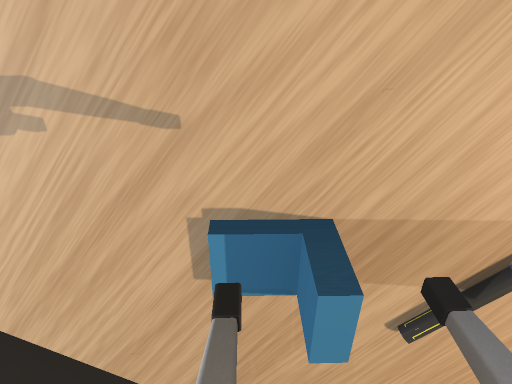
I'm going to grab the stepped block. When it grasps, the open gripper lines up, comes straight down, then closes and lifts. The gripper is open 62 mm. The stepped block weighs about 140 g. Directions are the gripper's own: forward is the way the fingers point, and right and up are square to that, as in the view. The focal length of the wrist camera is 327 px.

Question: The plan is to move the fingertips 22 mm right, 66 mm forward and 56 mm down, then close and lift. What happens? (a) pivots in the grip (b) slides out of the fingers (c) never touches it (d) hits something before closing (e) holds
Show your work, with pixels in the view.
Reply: Open fingertips: (282, 274) and (385, 271)
Their height above the table: 45 mm
Way in: clear.
The fingers overlap it by 26 mm from their tips.
Width at the pads: 24 mm
Once gripped, the pads press on it head-on.
Weight: about 140 g
Center of mass: (294, 274), 26 mm horizontally from the middle of where it's gripped
The pads can hold that.
Answer: e
